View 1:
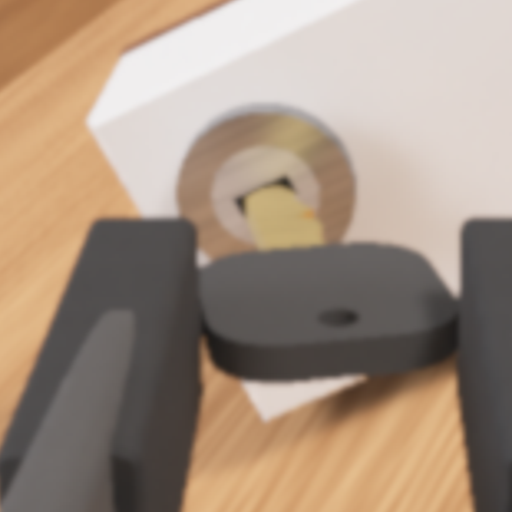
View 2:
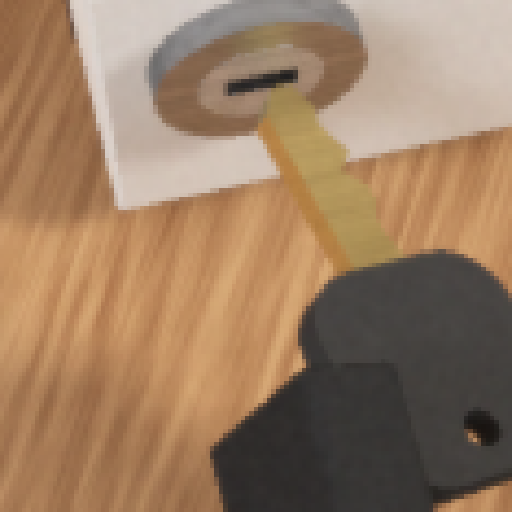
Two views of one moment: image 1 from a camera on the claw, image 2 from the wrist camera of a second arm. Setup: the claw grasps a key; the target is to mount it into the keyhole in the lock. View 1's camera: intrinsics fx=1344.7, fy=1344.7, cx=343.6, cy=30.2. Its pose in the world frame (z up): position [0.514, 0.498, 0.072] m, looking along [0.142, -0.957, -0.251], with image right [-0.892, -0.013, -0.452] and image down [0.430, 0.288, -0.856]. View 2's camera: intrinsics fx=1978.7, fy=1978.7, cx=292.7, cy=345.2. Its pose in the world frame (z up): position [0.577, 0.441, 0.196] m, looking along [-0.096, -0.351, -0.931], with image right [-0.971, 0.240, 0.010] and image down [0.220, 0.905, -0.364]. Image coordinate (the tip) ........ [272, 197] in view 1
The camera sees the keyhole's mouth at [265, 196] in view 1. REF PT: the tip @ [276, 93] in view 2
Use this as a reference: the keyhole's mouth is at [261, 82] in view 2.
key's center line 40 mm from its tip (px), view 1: [335, 331]
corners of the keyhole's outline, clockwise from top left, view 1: [232, 199], [286, 173], [298, 194], [244, 219]
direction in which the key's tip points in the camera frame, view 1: [-0.20, -0.19, 0.96]
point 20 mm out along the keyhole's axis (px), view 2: [308, 256]
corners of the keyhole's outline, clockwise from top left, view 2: [224, 82], [297, 66], [297, 81], [225, 96]
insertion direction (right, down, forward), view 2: [-0.24, -0.91, 0.35]
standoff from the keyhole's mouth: 2 mm
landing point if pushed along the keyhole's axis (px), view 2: [272, 79]
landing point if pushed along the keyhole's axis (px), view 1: [273, 192]

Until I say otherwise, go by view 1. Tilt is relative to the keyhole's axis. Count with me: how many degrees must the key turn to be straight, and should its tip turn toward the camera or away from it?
7 degrees, toward the camera.

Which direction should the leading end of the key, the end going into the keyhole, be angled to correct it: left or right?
right

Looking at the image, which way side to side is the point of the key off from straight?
Left

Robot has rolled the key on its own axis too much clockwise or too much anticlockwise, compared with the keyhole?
clockwise

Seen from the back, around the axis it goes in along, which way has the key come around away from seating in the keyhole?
Clockwise

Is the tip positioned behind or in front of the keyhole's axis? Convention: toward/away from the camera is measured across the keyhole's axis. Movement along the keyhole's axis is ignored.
in front
